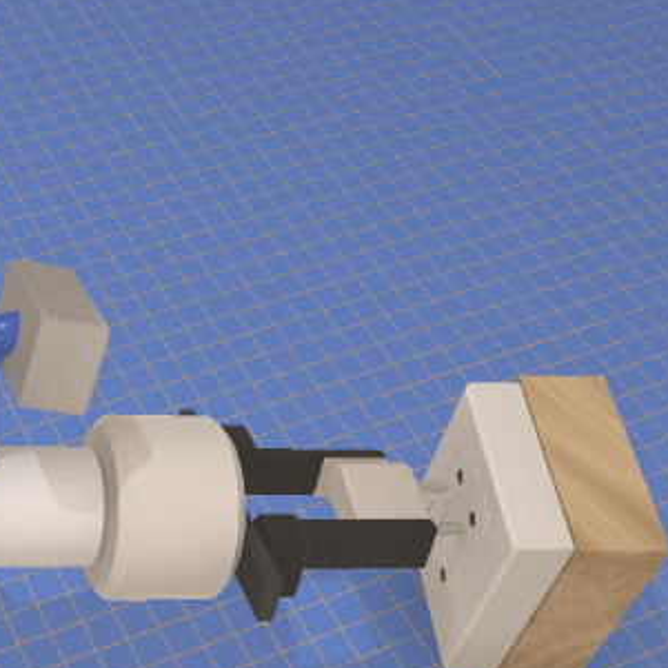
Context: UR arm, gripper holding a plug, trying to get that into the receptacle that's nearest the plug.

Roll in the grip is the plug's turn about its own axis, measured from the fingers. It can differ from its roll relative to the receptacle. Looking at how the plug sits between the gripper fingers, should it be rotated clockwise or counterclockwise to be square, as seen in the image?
Counterclockwise
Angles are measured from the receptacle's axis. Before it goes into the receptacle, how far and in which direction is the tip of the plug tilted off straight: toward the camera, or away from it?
11° away from the camera
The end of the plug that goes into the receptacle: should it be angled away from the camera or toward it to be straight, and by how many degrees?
Toward the camera, 11°
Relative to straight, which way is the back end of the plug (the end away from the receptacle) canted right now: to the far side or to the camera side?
Camera side
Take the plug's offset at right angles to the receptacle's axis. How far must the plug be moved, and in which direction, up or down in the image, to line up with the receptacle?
3.6 mm up
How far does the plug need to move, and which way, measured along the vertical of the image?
3.6 mm toward the top
